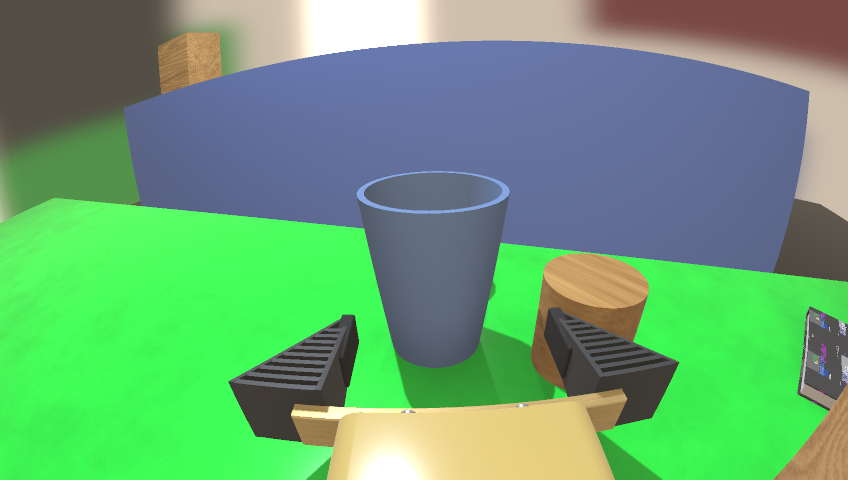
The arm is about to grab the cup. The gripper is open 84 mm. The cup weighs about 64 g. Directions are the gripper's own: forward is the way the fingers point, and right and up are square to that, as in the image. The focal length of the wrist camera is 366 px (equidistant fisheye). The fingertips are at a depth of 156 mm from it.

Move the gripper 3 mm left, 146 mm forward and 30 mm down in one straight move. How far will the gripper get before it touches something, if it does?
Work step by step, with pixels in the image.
Path of the gripper's tip: (453, 327) to (436, 248)
Height above the table: 44 mm to 14 mm
After 15 mm, a finger hits the wooden cylinder at (563, 303).
Answer: About 15 mm
